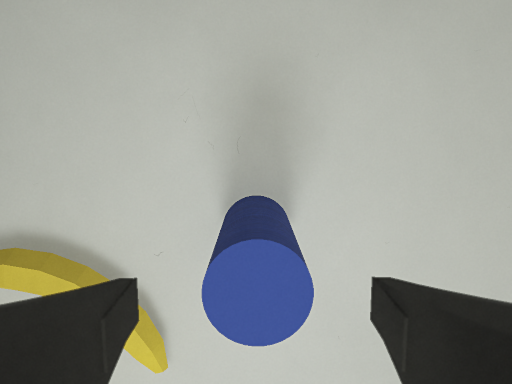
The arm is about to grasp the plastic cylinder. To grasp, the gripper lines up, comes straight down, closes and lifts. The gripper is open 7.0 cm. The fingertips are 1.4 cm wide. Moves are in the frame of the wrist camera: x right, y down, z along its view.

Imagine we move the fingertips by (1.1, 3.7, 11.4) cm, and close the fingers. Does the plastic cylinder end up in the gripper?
No
